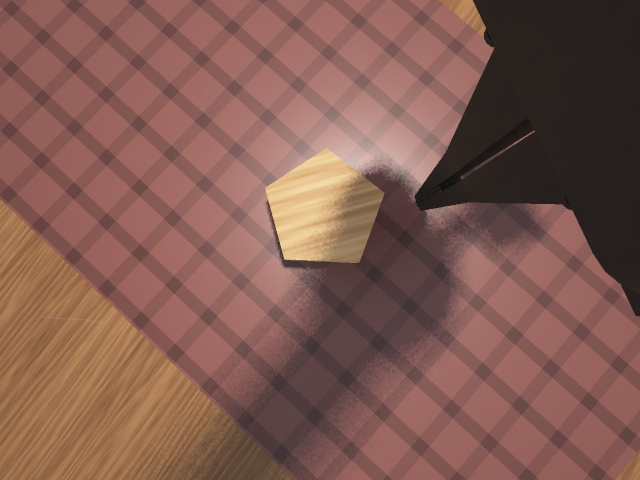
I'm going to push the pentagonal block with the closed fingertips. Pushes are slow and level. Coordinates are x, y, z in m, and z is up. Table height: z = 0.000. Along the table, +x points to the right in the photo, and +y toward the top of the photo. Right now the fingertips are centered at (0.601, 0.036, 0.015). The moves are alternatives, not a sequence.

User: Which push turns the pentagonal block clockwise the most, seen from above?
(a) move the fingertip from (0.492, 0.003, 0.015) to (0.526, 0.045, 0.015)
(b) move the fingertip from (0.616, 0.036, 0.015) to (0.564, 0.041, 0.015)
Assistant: (a)

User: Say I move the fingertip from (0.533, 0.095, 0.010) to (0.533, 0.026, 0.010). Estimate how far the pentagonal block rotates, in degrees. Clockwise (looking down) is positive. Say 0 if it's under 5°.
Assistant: -25

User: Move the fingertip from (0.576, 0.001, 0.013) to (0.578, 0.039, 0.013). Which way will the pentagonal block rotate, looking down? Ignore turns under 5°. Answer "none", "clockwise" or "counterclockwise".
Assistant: counterclockwise

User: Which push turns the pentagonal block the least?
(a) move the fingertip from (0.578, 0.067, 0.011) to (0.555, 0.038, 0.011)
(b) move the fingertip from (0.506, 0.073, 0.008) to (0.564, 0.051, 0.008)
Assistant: (a)

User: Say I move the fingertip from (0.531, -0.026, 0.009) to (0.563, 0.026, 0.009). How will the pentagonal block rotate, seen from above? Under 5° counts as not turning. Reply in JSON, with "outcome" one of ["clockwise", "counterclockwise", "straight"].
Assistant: {"outcome": "counterclockwise"}

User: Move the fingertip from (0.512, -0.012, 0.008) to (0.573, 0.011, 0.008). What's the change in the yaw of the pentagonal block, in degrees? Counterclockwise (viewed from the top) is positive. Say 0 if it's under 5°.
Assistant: 20

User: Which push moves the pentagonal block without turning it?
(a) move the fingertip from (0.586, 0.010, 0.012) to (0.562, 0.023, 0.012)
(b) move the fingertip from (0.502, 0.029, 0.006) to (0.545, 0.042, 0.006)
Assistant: (a)

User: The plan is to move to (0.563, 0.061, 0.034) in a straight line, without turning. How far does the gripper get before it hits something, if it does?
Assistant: All the way
